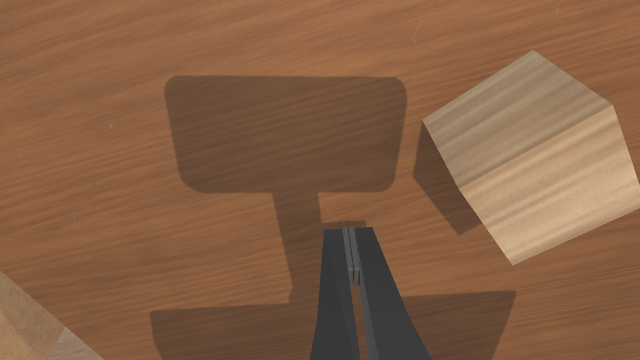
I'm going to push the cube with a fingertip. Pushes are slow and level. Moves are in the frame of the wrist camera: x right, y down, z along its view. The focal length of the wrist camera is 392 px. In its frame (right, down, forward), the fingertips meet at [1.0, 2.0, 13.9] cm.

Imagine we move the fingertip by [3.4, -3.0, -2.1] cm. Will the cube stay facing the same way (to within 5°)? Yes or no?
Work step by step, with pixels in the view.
The push goes from [347, 235] to [465, 143].
In the view, it goes mostly right.
The center of mass is at [522, 158]. Projected to the push's height, it's at [511, 144].
The push's line passes above the center of mass.
Pushing right, above the center of mass, turns it clockwise.
Answer: No

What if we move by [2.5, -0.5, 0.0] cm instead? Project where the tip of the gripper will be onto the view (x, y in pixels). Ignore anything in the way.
[417, 220]
